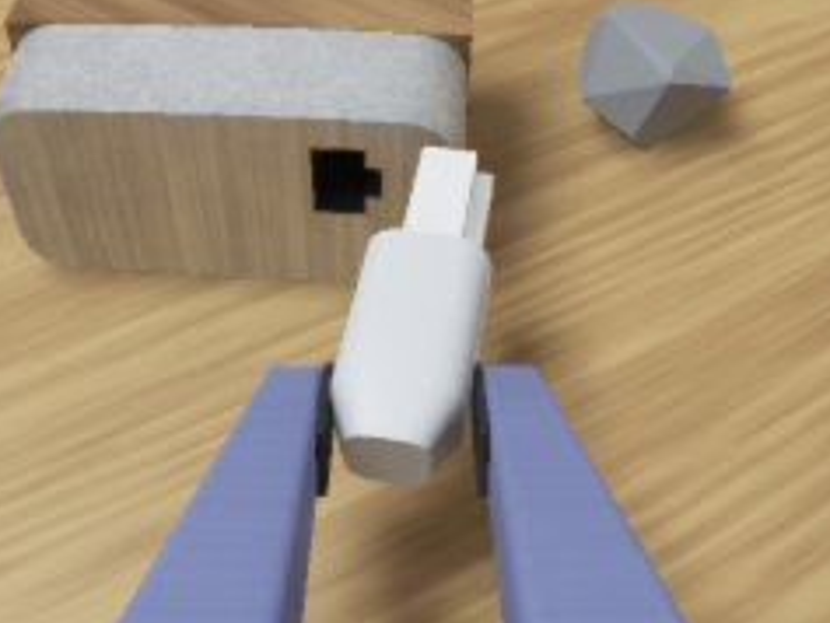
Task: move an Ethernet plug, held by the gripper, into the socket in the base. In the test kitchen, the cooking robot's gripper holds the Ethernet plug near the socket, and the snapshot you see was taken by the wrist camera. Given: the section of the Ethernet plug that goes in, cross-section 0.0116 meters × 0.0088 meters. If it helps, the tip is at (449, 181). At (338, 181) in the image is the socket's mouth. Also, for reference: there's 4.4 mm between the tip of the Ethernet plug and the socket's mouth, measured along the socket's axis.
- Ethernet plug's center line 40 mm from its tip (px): (390, 448)
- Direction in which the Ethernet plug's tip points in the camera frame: [0.18, -0.77, 0.61]
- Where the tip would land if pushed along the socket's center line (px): (450, 157)
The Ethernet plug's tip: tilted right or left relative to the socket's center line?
Right
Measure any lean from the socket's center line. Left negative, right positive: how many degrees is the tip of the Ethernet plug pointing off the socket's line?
7°
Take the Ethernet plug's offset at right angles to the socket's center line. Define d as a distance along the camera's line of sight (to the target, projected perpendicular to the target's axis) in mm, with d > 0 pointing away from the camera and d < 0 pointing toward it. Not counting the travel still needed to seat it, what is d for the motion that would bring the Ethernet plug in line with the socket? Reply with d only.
7
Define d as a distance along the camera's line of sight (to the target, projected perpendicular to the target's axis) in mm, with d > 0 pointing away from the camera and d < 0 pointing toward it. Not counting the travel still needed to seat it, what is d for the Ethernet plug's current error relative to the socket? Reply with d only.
-7
